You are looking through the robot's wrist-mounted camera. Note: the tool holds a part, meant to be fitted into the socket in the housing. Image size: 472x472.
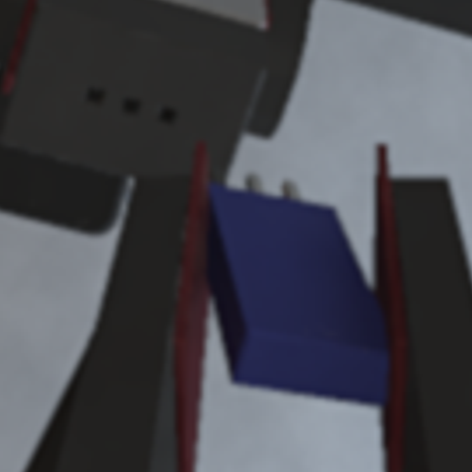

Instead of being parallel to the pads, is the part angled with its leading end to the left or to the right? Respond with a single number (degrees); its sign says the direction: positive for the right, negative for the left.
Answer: -9
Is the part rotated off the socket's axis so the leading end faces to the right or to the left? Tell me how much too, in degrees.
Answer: 7° left
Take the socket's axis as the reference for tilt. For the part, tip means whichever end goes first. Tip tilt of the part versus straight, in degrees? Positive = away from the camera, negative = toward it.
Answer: +6°
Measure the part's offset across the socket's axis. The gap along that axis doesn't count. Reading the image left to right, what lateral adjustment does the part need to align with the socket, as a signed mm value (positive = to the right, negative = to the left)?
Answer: -11.5 mm
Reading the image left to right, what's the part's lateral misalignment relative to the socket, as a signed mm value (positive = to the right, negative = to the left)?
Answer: +11.5 mm
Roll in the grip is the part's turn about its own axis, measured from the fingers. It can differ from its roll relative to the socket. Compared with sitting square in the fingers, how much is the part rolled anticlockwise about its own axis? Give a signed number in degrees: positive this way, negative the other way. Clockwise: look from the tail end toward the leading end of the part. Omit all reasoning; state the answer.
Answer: -15
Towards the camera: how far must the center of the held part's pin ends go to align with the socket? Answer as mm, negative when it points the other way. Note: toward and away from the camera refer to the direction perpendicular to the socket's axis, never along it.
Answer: 4.6
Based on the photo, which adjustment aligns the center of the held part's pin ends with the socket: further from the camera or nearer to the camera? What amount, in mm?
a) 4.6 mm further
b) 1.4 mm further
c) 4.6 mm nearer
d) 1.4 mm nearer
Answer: c
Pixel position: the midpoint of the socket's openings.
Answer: [130, 106]
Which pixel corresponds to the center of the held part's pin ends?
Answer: [251, 178]
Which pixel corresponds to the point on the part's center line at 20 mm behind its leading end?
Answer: [285, 276]
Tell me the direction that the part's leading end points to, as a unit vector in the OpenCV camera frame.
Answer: [-0.16, -0.28, 0.95]
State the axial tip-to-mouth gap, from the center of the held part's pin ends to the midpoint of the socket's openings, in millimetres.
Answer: 4.5
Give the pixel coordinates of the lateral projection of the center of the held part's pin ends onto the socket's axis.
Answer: [127, 128]
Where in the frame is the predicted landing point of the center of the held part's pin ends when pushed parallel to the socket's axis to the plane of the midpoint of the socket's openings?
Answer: [251, 155]
